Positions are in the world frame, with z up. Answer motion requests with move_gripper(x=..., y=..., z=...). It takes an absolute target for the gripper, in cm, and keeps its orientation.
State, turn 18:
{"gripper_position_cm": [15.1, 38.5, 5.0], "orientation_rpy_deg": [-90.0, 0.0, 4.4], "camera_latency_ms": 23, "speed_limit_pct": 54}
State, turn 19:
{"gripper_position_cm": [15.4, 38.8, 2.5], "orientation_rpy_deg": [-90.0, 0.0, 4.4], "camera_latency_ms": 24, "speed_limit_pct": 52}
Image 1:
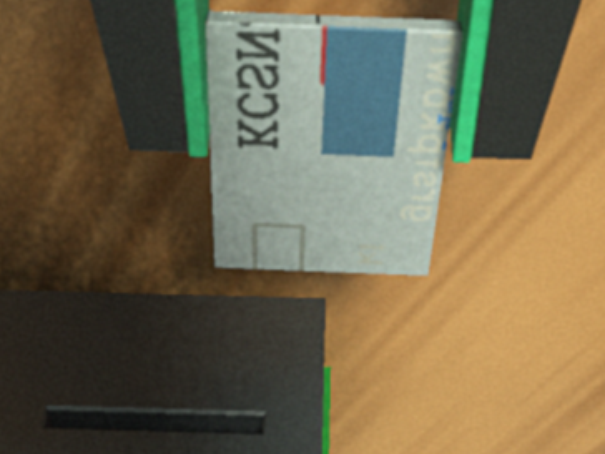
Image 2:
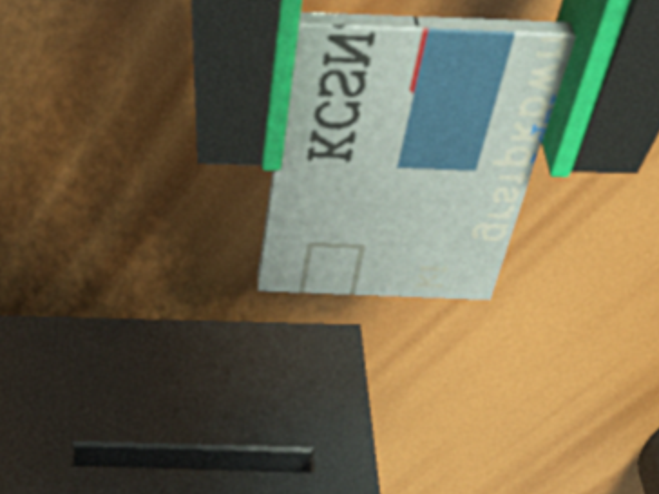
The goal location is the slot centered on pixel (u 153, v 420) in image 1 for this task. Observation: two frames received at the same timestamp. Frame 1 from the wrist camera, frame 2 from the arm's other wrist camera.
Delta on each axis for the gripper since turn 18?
[0.3, 0.3, -2.5]

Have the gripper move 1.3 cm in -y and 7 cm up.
move_gripper(x=15.4, y=37.5, z=9.5)
